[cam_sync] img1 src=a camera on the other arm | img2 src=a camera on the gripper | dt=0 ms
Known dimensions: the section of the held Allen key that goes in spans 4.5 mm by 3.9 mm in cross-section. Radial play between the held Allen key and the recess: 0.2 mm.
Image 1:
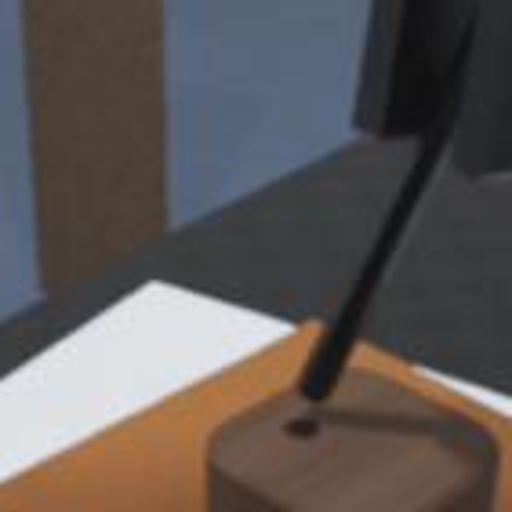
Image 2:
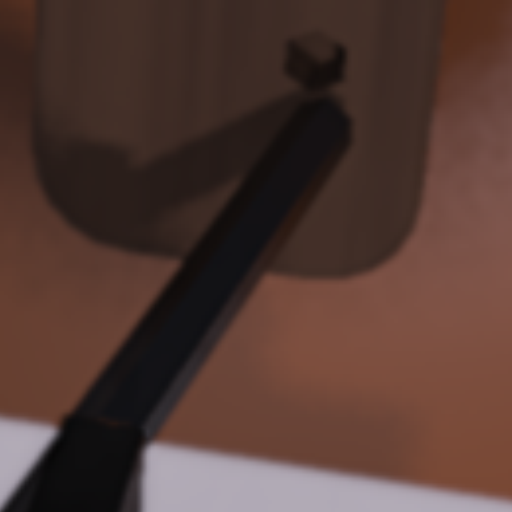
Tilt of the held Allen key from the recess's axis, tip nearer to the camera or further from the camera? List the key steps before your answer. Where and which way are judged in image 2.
Tip at (327, 121)
20 mm back along its center line: (187, 320)
If it were straight, that would be at (284, 282)
The difference has a component of 78.4 px further from the camera
At about 15.38 px/mm, that's 78.4 / 15.38 = 5.1 mm
Its tail end leans asin(5.1 / 20) = 15° that way, so its tip points nearer to the camera
=> Nearer

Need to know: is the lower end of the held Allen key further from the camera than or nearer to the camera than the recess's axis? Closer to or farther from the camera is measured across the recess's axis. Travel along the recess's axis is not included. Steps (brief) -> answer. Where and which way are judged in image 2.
Image 2: tip at (327, 121), recess at (315, 61)
Image 1: tip at (310, 394), recess at (301, 428)
Let g be the gap along the axis, d the offset away from image 2's camera, and s the offset to the right in image 2
s ≈ 2.0 mm
In image 2 it looks 3.5 mm out along the axis: 0.42 g + 0.91 d - 0.02 s = 3.5
In image 1 it looks 4.1 mm out along the axis: 0.84 g + 0.35 d + 0.42 s = 4.1
Solving: g = 2.8 mm, d = 2.6 mm
=> Further
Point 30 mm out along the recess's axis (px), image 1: (312, 191)
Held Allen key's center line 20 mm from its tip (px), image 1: (380, 254)
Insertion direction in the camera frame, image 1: [0.04, 0.79, 0.62]
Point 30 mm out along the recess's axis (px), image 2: (238, 304)
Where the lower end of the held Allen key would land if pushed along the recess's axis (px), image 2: (332, 103)
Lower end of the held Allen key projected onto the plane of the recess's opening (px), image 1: (309, 414)
